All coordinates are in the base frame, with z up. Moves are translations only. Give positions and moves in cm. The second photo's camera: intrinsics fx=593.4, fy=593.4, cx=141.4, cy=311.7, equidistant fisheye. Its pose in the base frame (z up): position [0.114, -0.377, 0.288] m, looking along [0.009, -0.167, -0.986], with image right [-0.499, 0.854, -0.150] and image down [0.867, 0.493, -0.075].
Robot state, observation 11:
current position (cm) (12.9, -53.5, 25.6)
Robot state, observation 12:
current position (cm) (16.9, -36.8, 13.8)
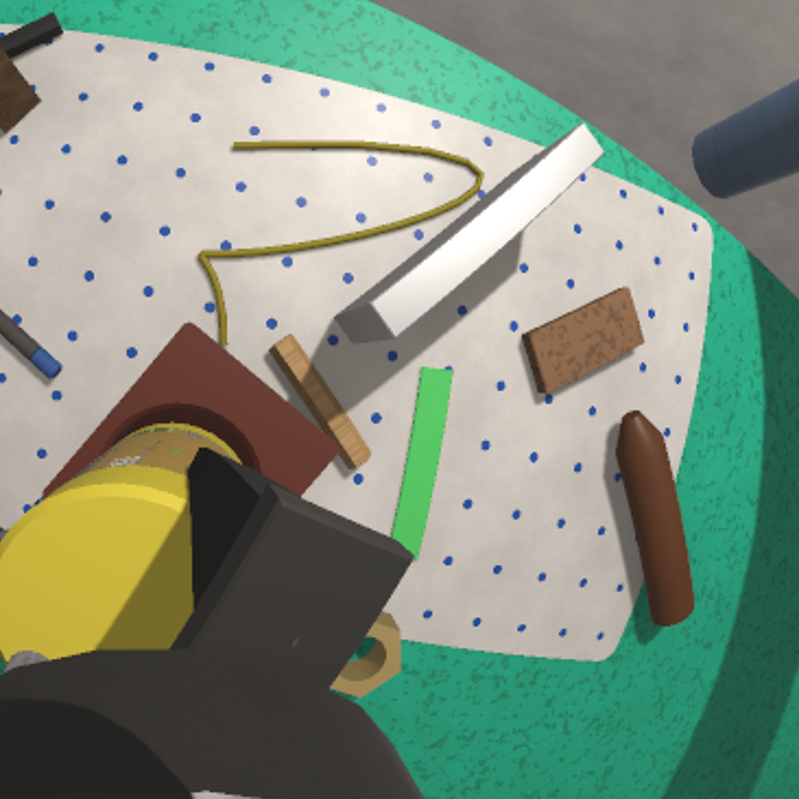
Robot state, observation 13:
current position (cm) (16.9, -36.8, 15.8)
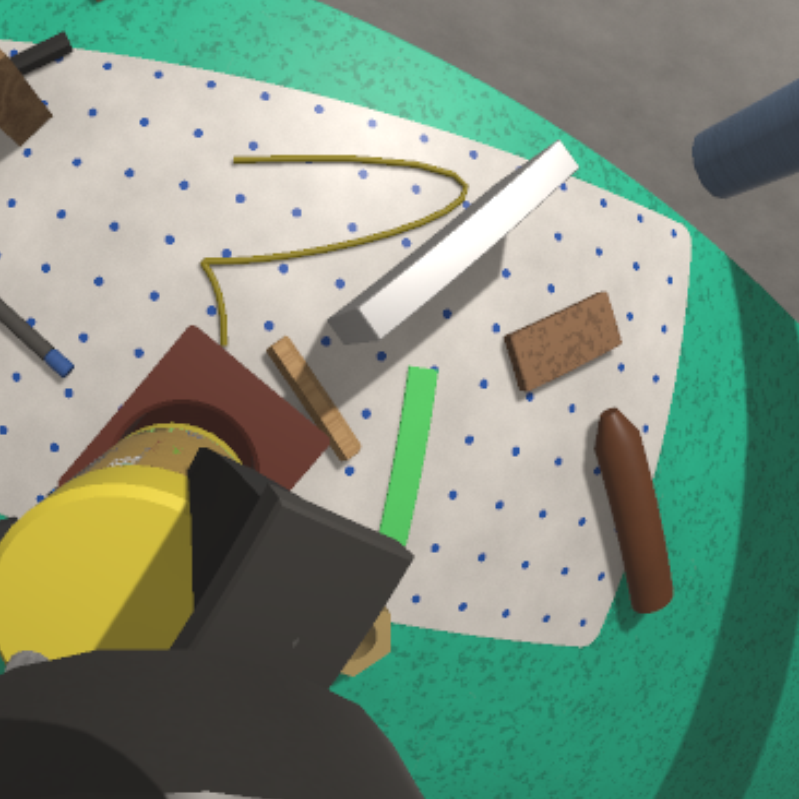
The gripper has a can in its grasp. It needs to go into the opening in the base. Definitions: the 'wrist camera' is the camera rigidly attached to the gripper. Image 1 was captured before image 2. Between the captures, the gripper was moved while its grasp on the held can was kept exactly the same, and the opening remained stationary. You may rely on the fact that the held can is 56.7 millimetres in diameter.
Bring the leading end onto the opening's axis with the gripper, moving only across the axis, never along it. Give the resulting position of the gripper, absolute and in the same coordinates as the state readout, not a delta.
(16.7, -36.8, 15.8)

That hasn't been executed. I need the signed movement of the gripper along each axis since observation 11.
(4.0, 16.7, -9.8)
